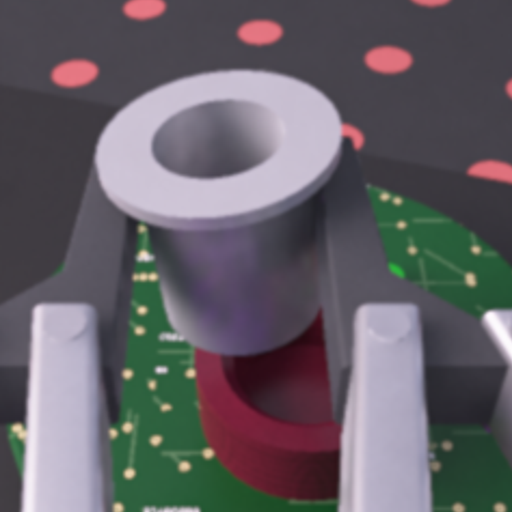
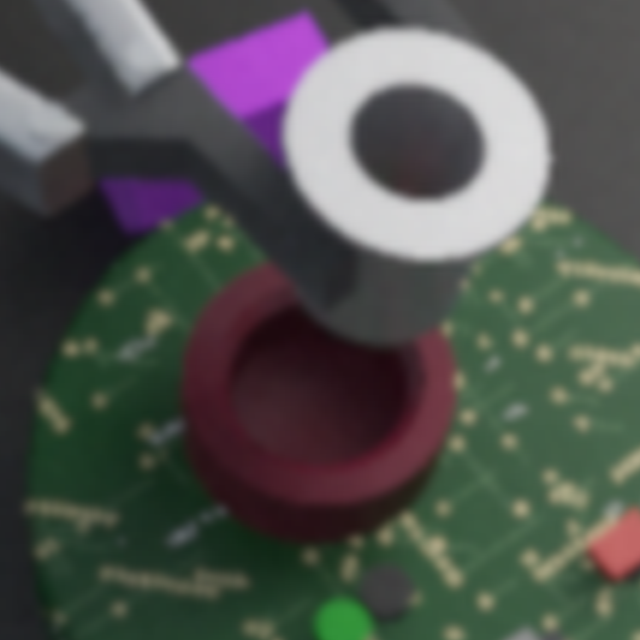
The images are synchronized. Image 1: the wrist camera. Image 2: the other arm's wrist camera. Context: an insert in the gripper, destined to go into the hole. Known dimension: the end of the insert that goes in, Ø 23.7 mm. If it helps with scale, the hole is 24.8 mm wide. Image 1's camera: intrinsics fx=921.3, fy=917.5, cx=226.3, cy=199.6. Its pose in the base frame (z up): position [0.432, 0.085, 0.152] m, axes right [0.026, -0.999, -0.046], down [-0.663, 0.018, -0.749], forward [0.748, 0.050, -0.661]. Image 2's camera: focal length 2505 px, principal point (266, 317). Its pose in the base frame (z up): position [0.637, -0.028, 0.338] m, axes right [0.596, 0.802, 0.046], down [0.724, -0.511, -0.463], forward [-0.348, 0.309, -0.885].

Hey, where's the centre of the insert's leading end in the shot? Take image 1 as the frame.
(244, 294)
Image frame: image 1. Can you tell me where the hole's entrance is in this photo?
(308, 352)
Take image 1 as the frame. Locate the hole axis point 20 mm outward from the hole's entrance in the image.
(309, 267)
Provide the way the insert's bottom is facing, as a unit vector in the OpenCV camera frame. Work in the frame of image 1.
[0.13, 0.76, 0.63]
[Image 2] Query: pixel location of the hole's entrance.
(320, 375)
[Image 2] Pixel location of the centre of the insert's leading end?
(376, 263)
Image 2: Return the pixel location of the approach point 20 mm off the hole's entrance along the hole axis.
(330, 306)
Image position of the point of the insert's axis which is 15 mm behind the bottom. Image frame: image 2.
(396, 203)
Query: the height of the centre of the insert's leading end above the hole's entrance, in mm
17
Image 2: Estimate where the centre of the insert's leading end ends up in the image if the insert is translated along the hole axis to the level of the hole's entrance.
(365, 324)
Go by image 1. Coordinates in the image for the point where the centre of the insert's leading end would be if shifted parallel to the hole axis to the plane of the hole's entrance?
(247, 366)
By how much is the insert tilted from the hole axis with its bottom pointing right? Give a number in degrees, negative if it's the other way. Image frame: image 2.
-5
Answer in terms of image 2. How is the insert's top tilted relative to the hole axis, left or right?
right
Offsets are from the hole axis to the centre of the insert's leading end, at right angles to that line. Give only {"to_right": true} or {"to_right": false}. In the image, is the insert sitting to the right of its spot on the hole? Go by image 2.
{"to_right": true}
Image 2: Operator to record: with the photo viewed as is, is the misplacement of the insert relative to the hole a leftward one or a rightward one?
Rightward
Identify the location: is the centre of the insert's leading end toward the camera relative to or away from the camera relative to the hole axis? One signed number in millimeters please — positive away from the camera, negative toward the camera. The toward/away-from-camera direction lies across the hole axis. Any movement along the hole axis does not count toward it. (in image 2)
+9
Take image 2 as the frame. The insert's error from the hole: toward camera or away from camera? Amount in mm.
Away from camera, 9 mm.
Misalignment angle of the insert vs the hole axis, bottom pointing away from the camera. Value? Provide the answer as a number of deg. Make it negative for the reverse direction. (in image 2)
-2
